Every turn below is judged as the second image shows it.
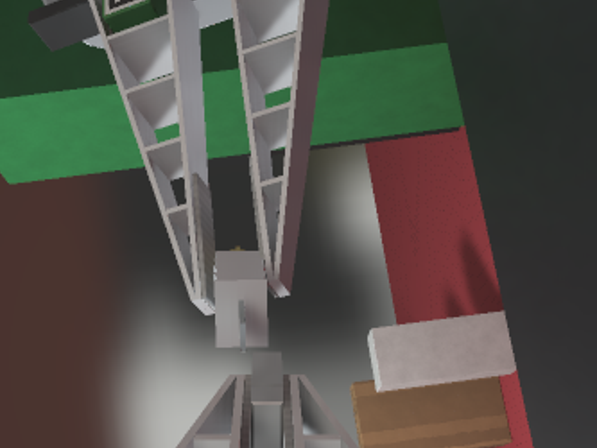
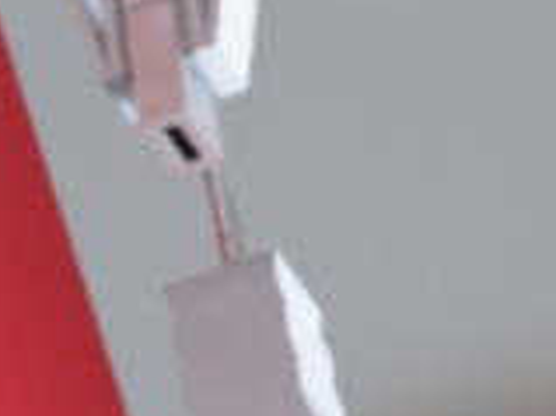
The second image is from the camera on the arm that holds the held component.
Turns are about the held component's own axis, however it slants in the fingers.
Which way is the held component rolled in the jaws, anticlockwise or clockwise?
Anticlockwise
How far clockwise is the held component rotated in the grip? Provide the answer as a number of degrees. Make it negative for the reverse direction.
-18
